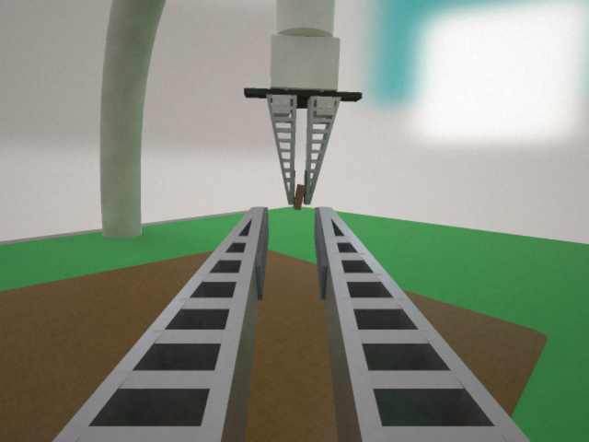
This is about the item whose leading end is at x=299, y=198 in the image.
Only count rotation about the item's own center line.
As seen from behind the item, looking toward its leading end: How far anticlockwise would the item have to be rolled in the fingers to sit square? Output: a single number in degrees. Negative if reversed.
-10
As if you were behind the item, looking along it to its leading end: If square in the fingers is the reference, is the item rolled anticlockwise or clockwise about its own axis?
Anticlockwise
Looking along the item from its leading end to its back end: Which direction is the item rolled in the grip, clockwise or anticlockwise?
Clockwise
